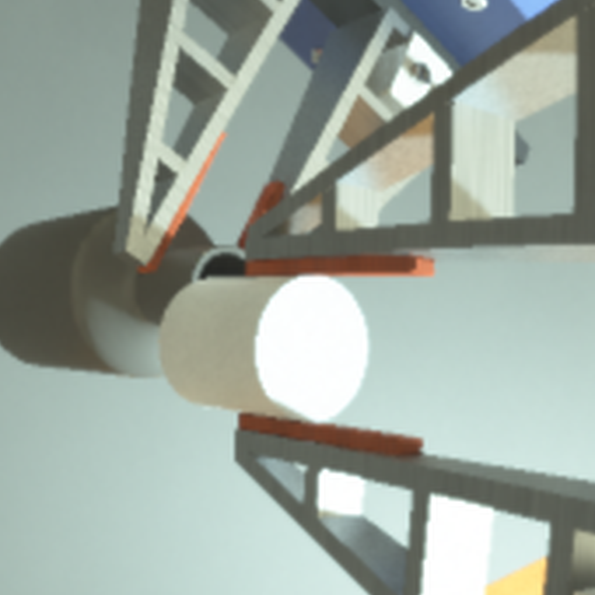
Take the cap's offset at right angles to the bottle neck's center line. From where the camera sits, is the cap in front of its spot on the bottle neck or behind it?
in front
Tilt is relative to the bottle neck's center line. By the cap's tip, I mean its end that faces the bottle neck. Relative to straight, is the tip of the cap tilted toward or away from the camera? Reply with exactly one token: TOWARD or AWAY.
TOWARD
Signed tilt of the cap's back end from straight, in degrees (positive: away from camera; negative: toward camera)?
+3°
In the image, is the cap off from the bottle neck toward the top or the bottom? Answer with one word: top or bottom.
bottom
